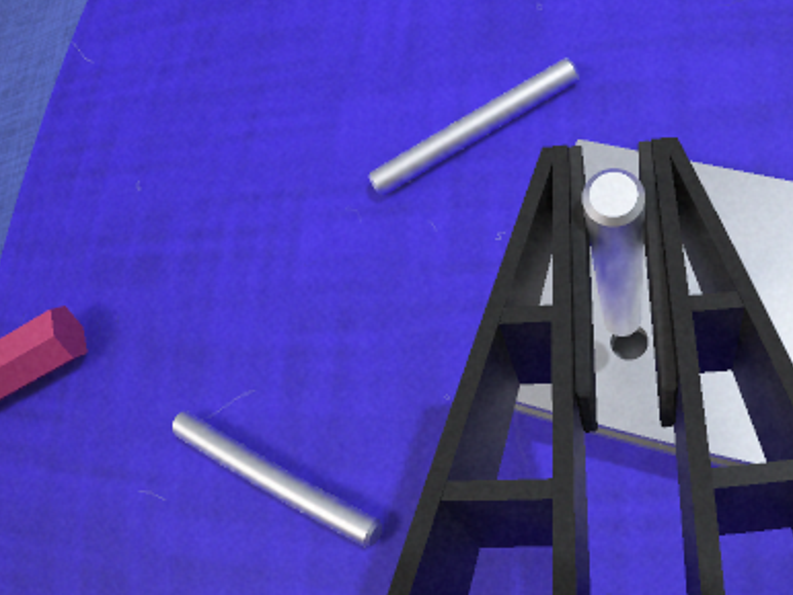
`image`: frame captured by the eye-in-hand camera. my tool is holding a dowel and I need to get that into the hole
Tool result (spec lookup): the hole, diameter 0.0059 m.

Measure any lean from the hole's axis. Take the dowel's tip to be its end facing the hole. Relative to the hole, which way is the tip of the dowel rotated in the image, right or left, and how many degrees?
Left, 3 degrees
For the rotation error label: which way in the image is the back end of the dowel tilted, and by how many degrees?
Right, 3°
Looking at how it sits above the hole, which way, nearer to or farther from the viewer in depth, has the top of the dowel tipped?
Toward the viewer
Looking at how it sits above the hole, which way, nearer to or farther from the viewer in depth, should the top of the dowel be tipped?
Away from the viewer
